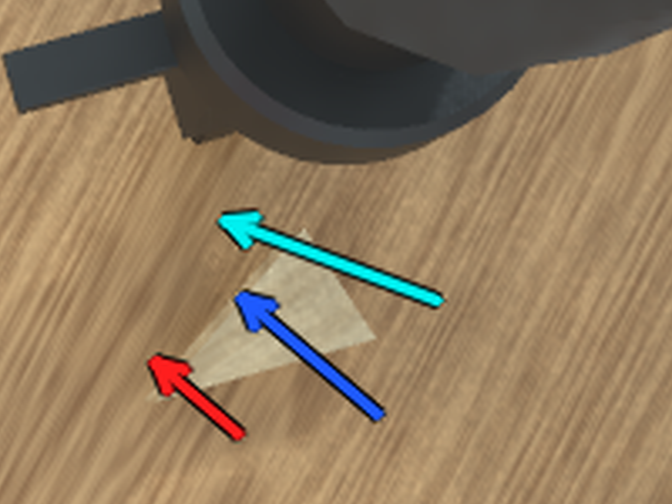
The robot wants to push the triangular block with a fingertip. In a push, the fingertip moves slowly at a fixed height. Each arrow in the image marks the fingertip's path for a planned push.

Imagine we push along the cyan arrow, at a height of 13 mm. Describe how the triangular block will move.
It slides, and turns counterclockwise by about 35° (seen from above).
